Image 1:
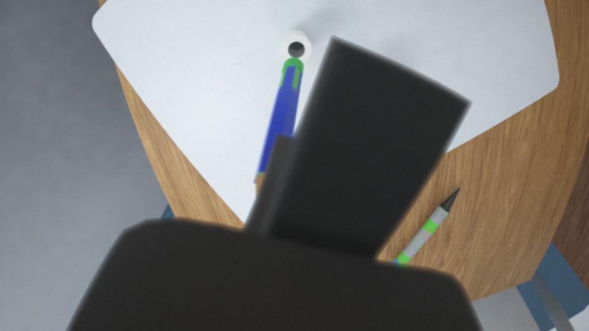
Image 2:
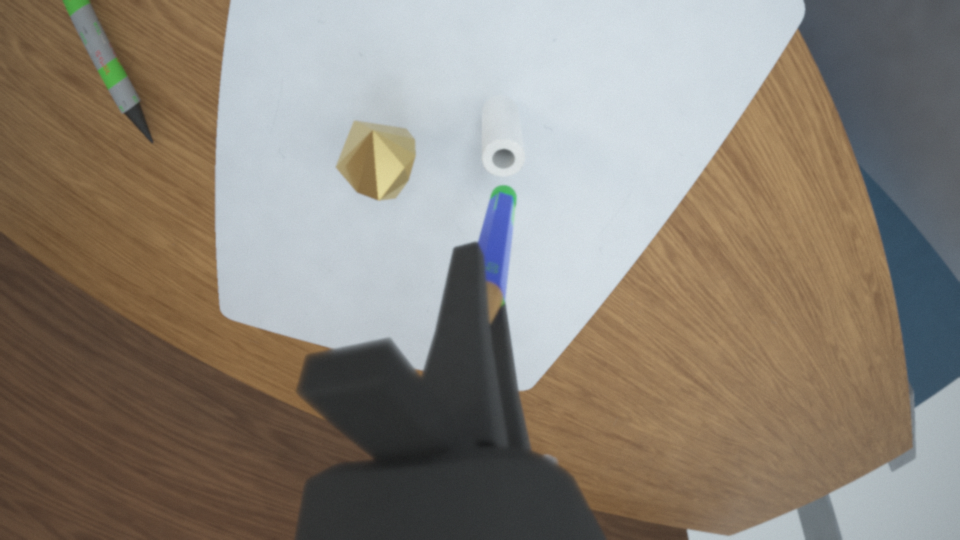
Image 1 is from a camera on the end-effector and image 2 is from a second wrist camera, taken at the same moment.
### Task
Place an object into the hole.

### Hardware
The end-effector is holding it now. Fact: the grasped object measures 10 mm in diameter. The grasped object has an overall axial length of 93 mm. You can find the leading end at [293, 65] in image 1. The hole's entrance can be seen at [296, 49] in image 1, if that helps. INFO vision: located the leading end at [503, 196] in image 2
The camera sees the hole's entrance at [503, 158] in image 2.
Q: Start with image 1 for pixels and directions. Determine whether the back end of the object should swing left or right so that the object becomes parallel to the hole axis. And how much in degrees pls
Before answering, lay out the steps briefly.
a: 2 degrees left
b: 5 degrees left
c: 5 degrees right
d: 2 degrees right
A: Leading end at [293, 65]
50 mm back along its center line: [280, 128]
If it were straight, that would be at [293, 91]
The difference has a component of 13.5 px left
At about 2.98 px/mm, that's 13.5 / 2.98 = 4.5 mm
Its back end leans asin(4.5 / 50) = 5° that way, so its leading end points right
Answer: c
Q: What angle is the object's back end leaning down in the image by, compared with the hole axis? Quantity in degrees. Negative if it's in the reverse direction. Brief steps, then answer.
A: Leading end at [293, 65]
50 mm back along its center line: [280, 128]
If it were straight, that would be at [293, 91]
The difference has a component of 38.9 px down in the image
At about 2.81 px/mm, that's 38.9 / 2.81 = 13.8 mm
Its back end leans asin(13.8 / 50) = 16° that way, so its leading end points up in the image
Answer: 16
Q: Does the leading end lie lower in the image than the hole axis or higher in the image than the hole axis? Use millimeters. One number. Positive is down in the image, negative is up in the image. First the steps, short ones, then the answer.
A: Leading end at [293, 65], hole at [296, 49]
Gap along the axis ≈ 35.6 mm
Pushed straight in, it lands at [294, 55]
Its miss has a component of 6.1 px down in the image
Scale that way ≈ 1.6 px/mm
Offset = 6.1 / 1.6 = 3.8 mm
Answer: 3.8
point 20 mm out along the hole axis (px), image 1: [296, 54]
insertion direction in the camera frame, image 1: [-0.01, -0.49, 0.87]
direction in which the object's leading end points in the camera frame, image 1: [0.08, -0.71, 0.70]
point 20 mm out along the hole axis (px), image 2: [505, 182]
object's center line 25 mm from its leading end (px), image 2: [499, 220]
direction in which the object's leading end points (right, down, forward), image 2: [0.09, -0.45, 0.89]
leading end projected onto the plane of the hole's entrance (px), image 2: [501, 151]
